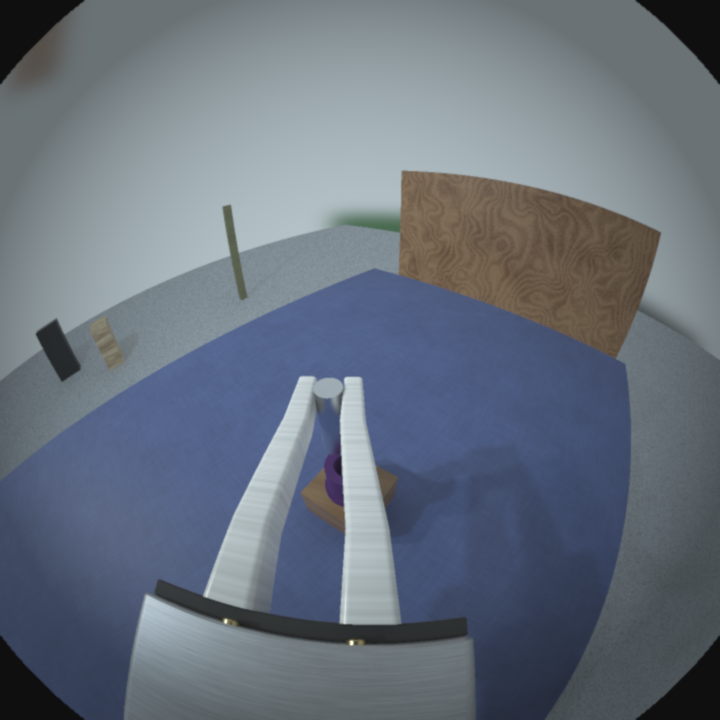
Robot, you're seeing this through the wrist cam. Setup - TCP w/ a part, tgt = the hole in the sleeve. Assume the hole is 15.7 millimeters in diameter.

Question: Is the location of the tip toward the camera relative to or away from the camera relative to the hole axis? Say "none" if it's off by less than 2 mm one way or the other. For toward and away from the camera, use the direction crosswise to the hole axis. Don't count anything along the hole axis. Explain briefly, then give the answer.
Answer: Tip at [335, 444], hole at [347, 465]
Gap along the axis ≈ 9.3 mm
Pushed straight in, it lands at [337, 453]
Its miss has a component of 12.4 px away from the camera
Scale that way ≈ 1.41 px/mm
Offset = 12.4 / 1.41 = 8.8 mm
So: away

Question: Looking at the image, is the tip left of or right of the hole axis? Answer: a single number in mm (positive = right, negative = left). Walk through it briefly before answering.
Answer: Tip at [335, 444], hole at [347, 465]
Gap along the axis ≈ 9.3 mm
Pushed straight in, it lands at [337, 453]
Its miss has a component of 9.1 px left
Scale that way ≈ 1.71 px/mm
Offset = 9.1 / 1.71 = 5.3 mm
So: -5.3

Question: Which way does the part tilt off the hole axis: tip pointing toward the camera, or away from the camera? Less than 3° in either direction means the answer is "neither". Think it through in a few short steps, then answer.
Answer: Tip at [335, 444]
30 mm back along its center line: [330, 409]
If it were straight, that would be at [330, 409]
The difference has a component of 0.1 px toward the camera
At about 1.47 px/mm, that's 0.1 / 1.47 = 0.1 mm
Its upper end leans asin(0.1 / 30) = 0° that way
So: neither
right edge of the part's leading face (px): [347, 443]
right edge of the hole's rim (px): [361, 463]
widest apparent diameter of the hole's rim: 27 px
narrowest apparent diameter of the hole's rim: 22 px
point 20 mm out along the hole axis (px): [345, 445]
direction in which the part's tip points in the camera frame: [0.02, 0.80, 0.61]
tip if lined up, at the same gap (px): [346, 456]
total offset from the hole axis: 10.3 mm
